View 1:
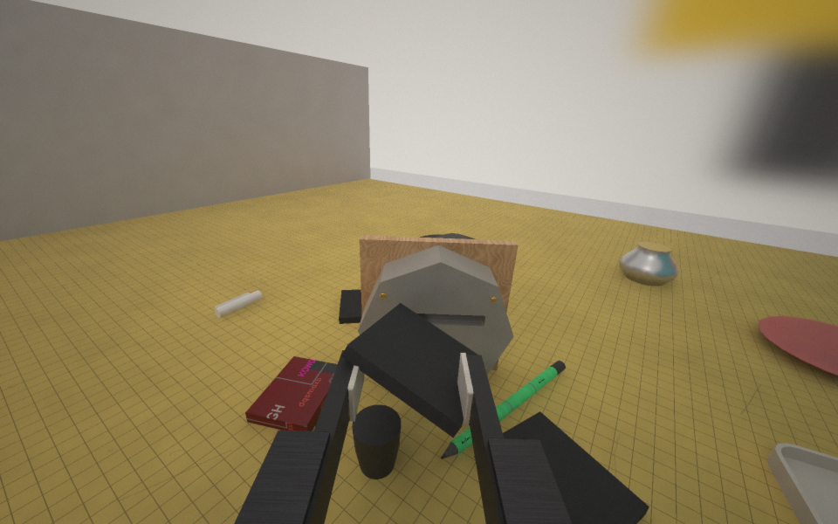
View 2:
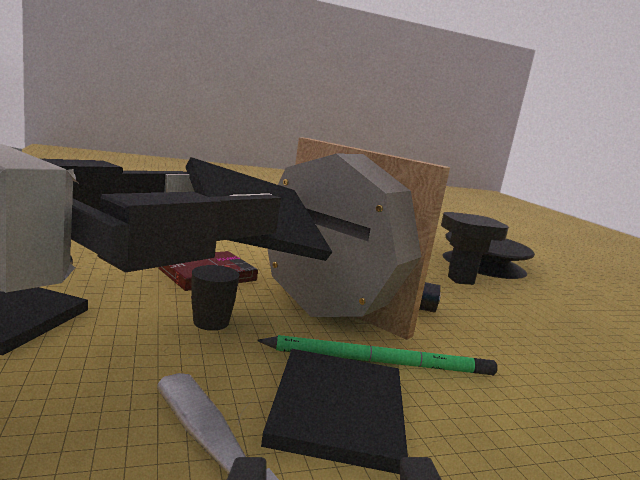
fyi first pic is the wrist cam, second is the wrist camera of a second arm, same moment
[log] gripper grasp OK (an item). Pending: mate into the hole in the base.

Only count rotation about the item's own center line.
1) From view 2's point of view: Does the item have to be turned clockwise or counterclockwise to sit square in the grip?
Counterclockwise

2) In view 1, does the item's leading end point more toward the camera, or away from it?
Away

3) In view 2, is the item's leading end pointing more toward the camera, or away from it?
Away
